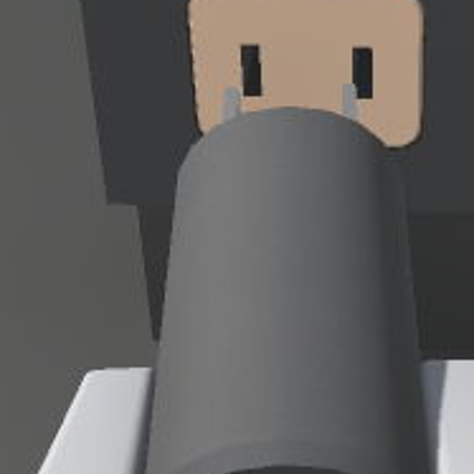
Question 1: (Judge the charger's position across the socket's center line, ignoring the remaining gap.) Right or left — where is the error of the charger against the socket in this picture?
Left
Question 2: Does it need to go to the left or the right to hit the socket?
right
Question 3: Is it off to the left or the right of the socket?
left
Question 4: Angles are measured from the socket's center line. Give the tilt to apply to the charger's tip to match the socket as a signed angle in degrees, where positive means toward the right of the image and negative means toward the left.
+5°
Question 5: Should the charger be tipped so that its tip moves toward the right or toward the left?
Its tip should move toward the right.
